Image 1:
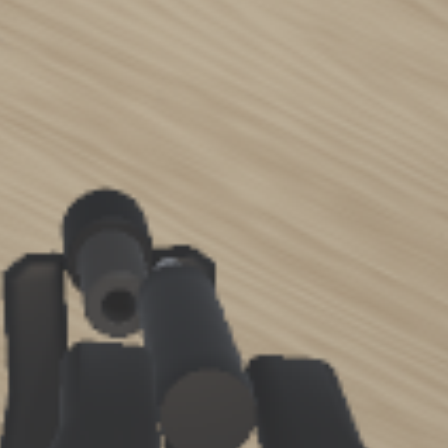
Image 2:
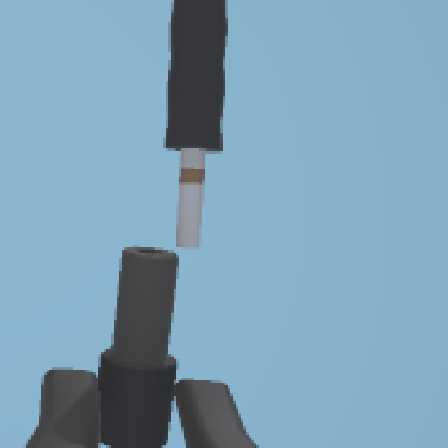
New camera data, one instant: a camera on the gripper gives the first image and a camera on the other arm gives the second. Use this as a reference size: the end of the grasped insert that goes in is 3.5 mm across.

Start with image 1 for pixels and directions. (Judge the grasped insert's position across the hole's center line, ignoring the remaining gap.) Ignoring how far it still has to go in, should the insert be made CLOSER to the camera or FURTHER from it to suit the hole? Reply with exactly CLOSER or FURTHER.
FURTHER

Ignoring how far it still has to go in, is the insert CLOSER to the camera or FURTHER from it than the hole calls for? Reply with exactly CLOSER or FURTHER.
CLOSER

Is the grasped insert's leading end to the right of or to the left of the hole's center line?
Right

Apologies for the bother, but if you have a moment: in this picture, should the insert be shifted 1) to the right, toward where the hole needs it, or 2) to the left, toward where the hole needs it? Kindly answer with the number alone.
2

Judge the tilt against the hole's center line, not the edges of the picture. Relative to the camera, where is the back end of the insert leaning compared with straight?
Toward the camera
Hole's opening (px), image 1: (119, 306)
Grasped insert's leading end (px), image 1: (168, 273)
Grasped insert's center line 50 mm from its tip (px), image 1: (205, 404)
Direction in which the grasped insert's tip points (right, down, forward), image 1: [-0.01, -0.22, 0.98]
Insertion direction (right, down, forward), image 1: [-0.05, -0.35, 0.94]
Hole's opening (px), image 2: (150, 251)
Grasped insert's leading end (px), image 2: (187, 248)
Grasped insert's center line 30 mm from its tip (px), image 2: (198, 39)
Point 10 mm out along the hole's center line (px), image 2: (158, 179)
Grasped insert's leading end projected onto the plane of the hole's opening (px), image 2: (187, 250)
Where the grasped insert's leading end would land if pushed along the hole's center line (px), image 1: (168, 272)

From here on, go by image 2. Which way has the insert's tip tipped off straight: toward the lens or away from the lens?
Toward the lens, by 7°.

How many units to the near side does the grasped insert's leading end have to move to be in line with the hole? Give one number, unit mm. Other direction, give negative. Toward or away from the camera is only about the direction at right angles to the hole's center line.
4.4
